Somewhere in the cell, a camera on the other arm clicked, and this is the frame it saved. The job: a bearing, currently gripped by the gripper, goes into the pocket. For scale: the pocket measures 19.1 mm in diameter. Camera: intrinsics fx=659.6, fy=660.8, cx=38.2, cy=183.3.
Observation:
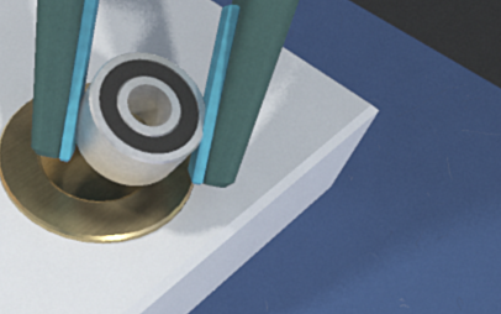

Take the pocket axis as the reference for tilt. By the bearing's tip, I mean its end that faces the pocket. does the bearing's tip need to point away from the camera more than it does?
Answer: no
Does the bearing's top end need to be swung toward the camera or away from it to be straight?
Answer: The top end needs to be swung away from the camera.
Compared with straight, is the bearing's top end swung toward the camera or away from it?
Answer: The top end is swung toward the camera.
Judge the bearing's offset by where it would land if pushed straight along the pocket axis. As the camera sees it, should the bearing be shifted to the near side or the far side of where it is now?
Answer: the far side
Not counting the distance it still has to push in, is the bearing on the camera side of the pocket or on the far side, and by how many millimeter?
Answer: On the camera side, 1.6 mm.
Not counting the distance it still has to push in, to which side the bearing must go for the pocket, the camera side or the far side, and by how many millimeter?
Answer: To the far side, 1.6 mm.
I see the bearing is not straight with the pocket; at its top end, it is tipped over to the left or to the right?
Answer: It is tipped to the right.
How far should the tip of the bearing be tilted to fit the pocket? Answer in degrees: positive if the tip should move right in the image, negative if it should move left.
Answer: +14.1°
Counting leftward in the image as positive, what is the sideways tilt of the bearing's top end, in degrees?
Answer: -14.1°
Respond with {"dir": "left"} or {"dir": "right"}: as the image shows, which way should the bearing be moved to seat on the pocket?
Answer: {"dir": "left"}
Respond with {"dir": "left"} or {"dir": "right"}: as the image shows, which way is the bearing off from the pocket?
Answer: {"dir": "right"}
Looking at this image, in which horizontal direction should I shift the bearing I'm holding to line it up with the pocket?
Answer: To the left.
